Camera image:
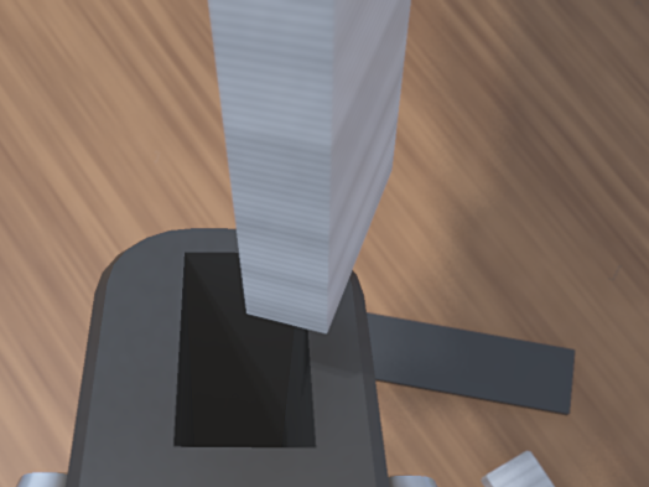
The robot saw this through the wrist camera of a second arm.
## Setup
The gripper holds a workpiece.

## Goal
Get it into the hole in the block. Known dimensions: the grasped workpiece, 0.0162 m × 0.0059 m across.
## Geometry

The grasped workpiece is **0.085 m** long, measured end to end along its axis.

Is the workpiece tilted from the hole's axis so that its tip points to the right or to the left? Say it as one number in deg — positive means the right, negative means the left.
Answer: +5
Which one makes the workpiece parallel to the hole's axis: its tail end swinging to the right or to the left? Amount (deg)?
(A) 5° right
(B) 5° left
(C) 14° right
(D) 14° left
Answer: A
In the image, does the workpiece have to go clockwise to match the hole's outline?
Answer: No.
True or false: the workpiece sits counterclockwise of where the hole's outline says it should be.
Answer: False.
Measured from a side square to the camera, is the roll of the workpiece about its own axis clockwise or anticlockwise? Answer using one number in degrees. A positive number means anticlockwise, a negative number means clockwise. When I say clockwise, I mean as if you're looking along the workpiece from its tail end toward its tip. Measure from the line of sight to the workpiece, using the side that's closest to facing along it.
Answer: -18
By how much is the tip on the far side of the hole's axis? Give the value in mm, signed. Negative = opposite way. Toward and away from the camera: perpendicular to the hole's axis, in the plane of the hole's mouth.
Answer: +4
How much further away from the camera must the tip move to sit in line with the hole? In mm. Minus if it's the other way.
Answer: -4
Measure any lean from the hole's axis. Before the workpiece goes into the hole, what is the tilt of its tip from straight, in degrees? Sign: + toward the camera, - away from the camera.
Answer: -7°
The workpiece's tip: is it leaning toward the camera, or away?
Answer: away
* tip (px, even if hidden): [322, 244]
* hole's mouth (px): [244, 340]
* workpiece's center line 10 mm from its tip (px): [324, 134]
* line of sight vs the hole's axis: 43°
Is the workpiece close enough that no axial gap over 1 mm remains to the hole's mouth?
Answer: no
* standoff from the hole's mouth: 7 mm
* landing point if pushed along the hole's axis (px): [313, 310]
